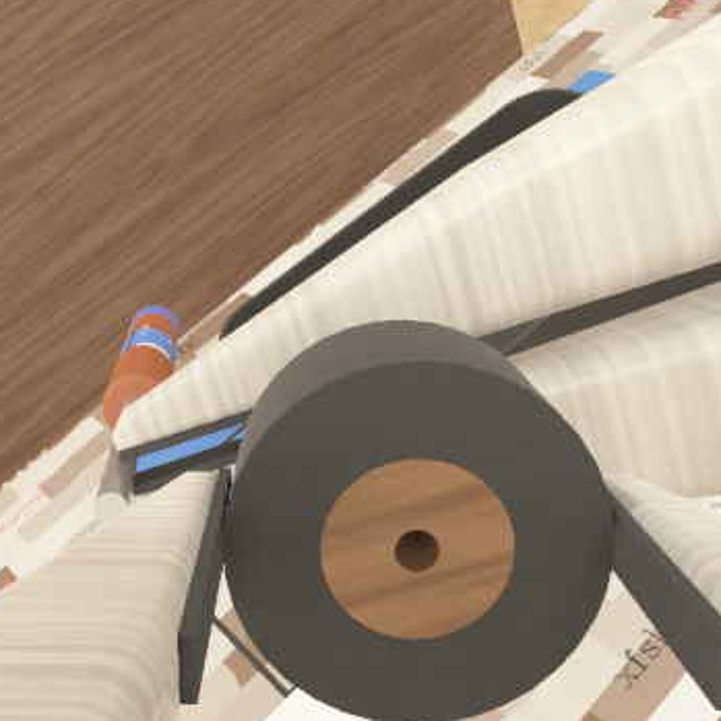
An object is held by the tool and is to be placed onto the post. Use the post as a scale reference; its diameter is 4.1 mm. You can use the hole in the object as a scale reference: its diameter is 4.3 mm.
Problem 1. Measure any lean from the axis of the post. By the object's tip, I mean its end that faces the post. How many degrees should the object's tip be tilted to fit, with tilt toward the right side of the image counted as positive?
-6°
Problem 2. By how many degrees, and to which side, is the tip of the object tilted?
6° to the right
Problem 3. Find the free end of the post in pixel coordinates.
[110, 508]
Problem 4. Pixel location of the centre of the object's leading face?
[396, 474]
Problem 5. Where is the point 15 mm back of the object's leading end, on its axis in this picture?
[409, 524]
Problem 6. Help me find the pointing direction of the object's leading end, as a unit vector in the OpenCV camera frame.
[0.03, -0.22, 0.98]
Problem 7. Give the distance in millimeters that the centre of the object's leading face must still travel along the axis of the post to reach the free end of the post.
2 mm
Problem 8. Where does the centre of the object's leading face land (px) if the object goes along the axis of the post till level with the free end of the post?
[392, 469]
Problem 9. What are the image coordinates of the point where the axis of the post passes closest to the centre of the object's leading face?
[108, 515]
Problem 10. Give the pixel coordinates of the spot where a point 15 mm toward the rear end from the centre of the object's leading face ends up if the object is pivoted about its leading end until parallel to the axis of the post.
[425, 522]
